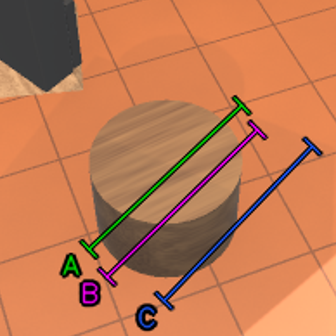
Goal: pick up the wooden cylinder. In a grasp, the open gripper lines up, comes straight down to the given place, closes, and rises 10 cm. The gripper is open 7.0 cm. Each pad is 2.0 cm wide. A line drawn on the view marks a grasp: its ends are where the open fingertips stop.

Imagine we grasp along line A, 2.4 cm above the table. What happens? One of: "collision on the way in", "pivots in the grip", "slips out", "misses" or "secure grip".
secure grip
